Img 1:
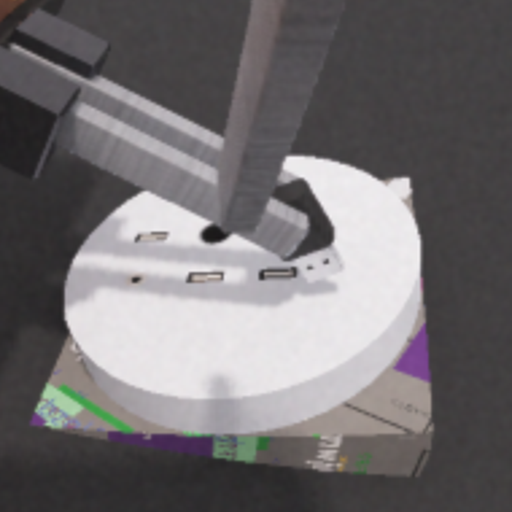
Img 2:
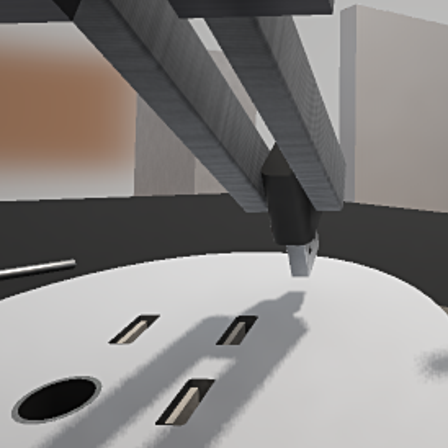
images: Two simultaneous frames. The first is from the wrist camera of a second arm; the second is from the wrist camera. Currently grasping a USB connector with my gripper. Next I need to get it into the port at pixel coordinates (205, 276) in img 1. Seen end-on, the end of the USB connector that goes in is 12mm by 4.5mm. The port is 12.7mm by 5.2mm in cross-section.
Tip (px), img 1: (326, 272)
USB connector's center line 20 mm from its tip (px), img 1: (296, 225)
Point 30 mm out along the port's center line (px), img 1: (186, 205)
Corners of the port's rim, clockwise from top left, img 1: (188, 272), (225, 270), (222, 281), (185, 282)
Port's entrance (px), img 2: (186, 400)
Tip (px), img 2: (305, 260)
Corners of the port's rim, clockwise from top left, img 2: (189, 378), (216, 379), (184, 425), (153, 425)
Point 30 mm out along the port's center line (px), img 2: (174, 238)
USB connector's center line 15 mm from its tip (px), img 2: (298, 213)
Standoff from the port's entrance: 9.4 mm
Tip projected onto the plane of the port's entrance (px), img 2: (307, 295)
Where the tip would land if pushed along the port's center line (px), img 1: (329, 295)
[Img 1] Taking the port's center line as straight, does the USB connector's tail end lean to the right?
No
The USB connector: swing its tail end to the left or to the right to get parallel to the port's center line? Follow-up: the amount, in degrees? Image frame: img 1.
20° right
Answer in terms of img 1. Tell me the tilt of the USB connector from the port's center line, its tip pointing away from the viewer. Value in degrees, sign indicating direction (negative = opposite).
-5
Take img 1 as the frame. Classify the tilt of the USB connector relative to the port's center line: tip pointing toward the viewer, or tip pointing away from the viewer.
Toward
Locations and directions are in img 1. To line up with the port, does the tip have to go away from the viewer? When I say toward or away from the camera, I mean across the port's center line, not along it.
Yes
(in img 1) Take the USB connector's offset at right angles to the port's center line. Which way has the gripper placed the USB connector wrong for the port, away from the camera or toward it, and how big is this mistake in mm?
Toward the camera, 20.6 mm.
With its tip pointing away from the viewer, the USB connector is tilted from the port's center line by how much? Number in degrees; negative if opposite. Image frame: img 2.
+19
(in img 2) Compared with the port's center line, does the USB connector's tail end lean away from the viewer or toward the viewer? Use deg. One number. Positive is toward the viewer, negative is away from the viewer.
+19
